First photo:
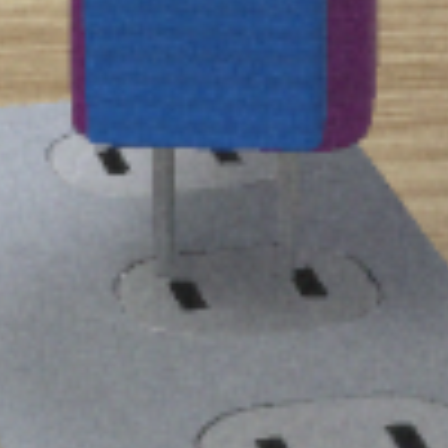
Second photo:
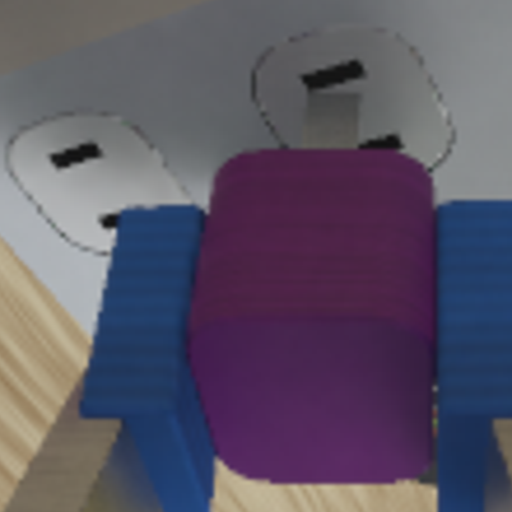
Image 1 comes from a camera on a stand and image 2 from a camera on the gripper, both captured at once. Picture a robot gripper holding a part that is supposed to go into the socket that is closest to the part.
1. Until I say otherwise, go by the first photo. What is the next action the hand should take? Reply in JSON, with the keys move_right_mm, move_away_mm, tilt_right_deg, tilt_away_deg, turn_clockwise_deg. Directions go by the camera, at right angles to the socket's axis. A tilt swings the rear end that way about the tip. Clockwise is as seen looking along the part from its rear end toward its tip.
{"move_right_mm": 2.3, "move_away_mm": -2.3, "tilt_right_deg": 0, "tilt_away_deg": 0, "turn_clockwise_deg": -19}
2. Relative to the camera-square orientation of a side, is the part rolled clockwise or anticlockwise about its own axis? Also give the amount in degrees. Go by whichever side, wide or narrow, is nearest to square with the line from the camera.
clockwise, 6°
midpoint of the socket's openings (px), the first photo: (247, 288)
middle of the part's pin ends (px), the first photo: (225, 269)
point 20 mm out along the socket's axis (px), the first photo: (248, 107)
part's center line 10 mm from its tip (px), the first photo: (225, 179)
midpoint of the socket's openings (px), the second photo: (353, 113)
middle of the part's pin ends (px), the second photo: (337, 134)
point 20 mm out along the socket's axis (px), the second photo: (345, 233)
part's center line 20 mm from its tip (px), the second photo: (328, 255)
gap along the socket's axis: 1.2 mm
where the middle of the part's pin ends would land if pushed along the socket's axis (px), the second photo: (338, 128)
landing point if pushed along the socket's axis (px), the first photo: (225, 279)
